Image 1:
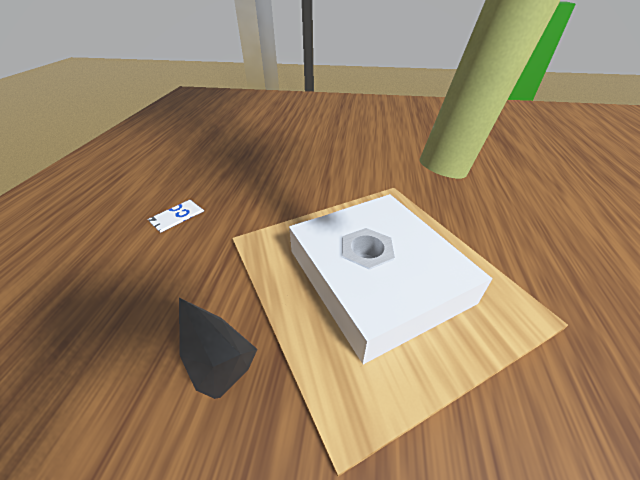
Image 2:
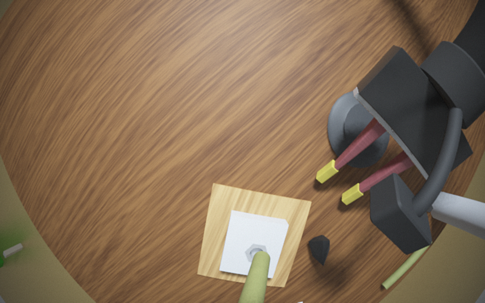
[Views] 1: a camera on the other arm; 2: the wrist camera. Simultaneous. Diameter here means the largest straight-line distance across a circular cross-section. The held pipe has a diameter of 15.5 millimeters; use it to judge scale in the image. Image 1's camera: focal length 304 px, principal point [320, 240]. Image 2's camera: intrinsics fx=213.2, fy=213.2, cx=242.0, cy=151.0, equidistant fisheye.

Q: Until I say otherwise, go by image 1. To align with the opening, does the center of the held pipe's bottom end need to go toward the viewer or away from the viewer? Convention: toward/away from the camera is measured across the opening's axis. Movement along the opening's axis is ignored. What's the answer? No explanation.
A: away
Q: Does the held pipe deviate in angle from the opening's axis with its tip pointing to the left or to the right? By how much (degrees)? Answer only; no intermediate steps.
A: left, 9°
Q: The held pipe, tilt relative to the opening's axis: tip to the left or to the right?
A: left
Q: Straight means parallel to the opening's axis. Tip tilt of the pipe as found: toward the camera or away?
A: As found, the tip is tilted 7° toward the camera.
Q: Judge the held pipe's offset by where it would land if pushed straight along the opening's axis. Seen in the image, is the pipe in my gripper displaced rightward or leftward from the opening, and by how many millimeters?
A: Rightward, 21.8 mm
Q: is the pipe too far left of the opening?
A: no
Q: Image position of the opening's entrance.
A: [367, 246]
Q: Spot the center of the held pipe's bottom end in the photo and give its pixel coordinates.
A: [442, 166]
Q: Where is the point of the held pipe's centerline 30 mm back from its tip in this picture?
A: [492, 61]
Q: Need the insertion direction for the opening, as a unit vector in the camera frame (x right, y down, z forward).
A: [0.01, 0.74, 0.67]
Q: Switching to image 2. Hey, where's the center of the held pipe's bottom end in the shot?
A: [261, 258]
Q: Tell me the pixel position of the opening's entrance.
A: [256, 253]
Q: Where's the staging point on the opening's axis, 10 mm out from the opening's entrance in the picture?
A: [257, 258]
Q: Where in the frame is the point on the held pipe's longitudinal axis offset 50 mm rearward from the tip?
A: [254, 289]
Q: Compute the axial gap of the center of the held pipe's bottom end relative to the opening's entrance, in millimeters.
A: 54.7 mm
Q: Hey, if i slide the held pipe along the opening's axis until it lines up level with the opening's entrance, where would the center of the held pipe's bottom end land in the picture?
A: [257, 234]
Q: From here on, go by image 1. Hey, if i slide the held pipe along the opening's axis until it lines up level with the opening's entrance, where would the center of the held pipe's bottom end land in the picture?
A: [410, 277]
